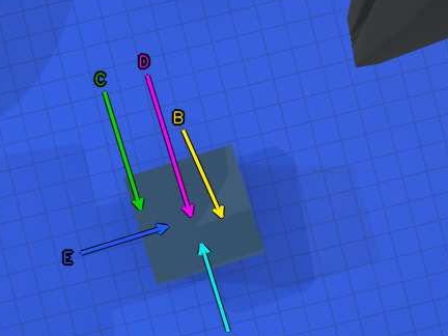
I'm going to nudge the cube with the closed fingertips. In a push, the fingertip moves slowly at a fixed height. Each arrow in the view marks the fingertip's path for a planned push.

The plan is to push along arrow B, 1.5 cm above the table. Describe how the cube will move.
It slides, and turns clockwise by about 30° (seen from above).
